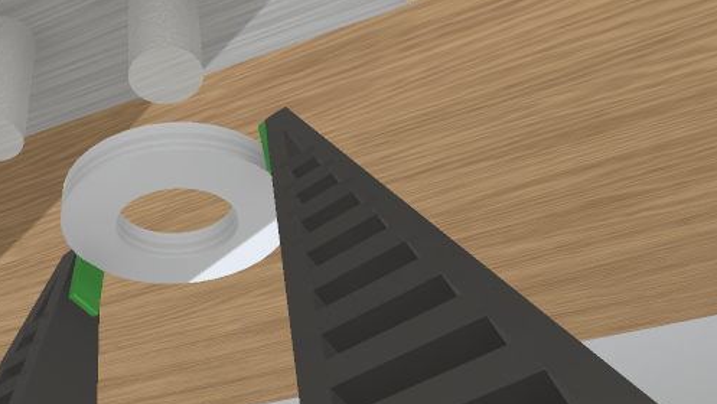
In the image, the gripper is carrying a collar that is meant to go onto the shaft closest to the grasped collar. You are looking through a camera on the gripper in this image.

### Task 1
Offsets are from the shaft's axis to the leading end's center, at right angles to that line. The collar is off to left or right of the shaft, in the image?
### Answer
Right
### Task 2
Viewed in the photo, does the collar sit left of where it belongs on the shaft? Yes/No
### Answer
No
